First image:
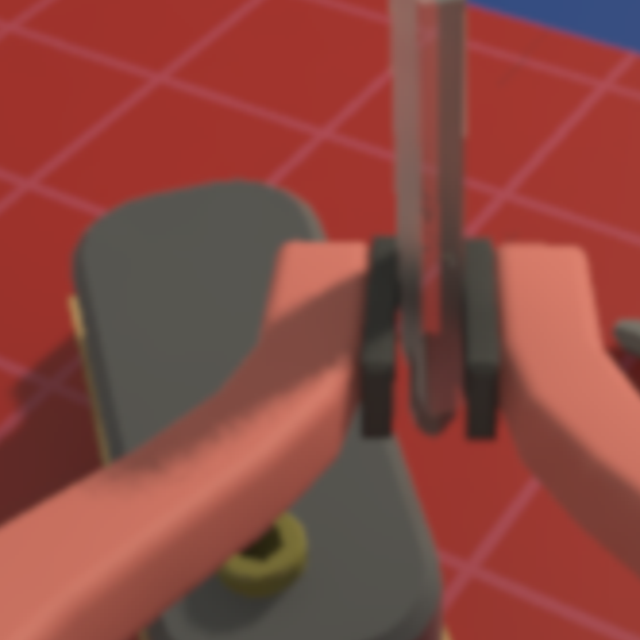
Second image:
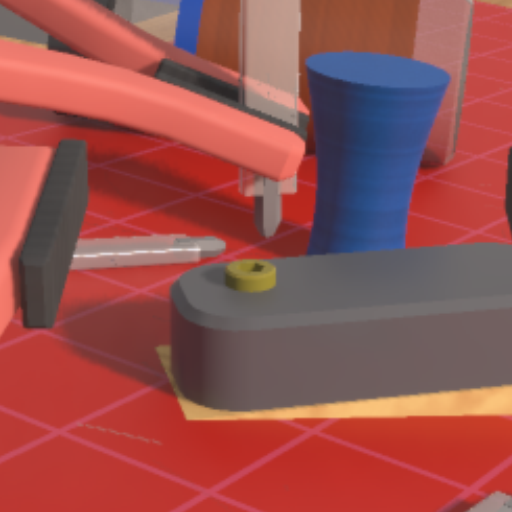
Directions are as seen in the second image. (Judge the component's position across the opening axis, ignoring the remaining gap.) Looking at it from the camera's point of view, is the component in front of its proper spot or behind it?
front

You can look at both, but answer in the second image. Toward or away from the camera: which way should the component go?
Away from the camera

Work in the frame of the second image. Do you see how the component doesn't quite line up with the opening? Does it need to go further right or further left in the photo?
It needs to go further left.
